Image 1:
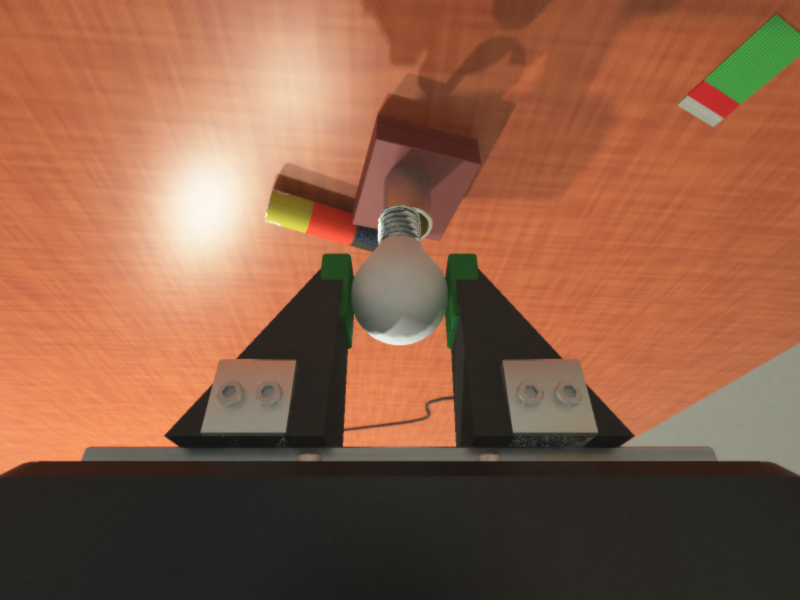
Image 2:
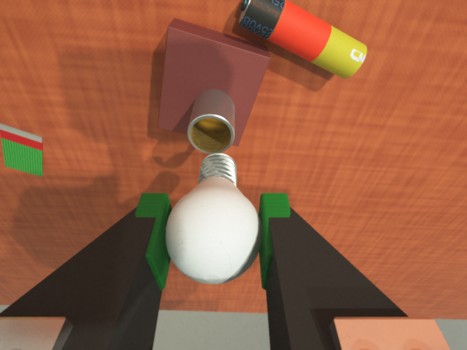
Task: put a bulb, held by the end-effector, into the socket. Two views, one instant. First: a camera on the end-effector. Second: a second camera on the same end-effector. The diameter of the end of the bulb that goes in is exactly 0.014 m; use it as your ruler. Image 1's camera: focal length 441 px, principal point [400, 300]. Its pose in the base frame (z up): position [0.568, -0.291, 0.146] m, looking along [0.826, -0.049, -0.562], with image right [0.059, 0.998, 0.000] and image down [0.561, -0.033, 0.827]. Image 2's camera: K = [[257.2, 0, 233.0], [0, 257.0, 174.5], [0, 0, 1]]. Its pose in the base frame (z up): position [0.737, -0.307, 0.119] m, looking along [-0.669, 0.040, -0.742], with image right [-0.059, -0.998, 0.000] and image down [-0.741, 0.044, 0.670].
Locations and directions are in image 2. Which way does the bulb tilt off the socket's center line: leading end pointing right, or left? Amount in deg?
0.0°
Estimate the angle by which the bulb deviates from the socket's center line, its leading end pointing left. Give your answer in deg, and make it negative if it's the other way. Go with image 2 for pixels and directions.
0.0
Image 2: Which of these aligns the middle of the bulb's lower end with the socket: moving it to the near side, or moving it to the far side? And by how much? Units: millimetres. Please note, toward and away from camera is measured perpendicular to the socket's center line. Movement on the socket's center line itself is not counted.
9.4 mm to the near side
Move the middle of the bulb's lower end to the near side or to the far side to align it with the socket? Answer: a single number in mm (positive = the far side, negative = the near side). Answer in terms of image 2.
-9.4
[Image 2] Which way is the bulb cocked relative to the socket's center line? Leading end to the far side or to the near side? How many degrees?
0.0°
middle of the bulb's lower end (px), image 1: [399, 218]
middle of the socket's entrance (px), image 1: [407, 226]
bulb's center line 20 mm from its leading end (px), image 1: [399, 266]
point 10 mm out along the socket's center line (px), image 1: [407, 247]
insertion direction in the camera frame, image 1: [0.00, -0.83, 0.56]
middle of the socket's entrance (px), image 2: [211, 135]
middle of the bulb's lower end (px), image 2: [218, 165]
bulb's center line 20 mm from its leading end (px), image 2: [216, 204]
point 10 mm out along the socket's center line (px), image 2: [209, 151]
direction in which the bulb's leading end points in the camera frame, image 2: [0.00, -0.67, 0.74]
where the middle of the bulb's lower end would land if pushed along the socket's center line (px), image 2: [219, 156]
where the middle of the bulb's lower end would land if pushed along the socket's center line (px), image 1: [399, 205]
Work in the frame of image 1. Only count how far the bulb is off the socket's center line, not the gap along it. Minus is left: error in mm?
-2.7 mm
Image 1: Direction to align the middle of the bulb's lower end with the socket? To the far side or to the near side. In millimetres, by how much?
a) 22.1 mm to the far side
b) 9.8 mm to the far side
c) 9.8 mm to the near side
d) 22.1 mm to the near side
b
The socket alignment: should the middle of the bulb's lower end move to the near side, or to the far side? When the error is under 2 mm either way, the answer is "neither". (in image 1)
far side
